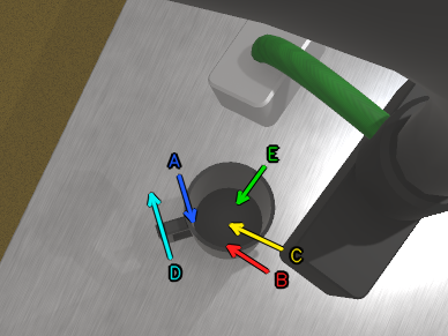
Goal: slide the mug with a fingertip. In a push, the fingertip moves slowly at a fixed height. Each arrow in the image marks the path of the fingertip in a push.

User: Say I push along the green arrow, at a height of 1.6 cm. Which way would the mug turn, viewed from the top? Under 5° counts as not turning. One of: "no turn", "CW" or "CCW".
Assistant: no turn
